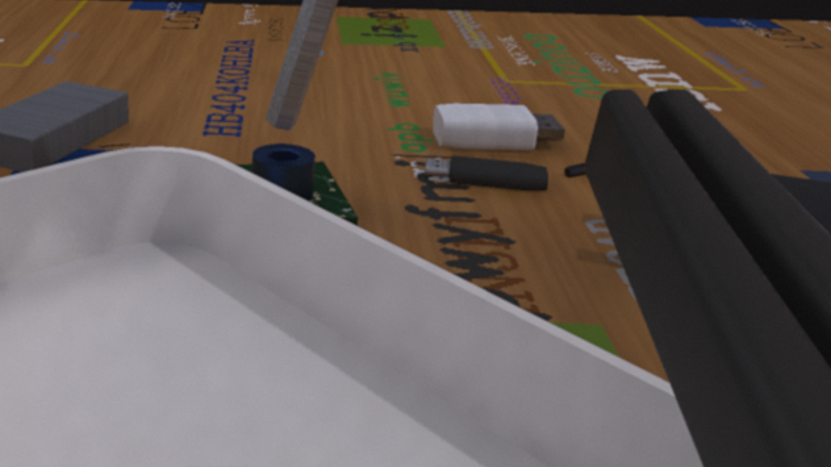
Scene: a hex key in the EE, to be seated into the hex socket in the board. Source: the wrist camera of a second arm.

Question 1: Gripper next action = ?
Swing the hex key's rear end 14 degrees to the left and 8 degrees further from the camera, pivoting on its tip. Shift the hex key 1.3 mm to the right and 5.6 mm nearer to the camera. Then slide it straight in.
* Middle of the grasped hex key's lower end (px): x=279, y=123
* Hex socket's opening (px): x=283, y=154
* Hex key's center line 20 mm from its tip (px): x=302, y=54
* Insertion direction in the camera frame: [-0.01, 0.93, 0.37]
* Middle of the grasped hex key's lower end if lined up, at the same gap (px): x=284, y=130
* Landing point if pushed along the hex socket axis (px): x=279, y=146
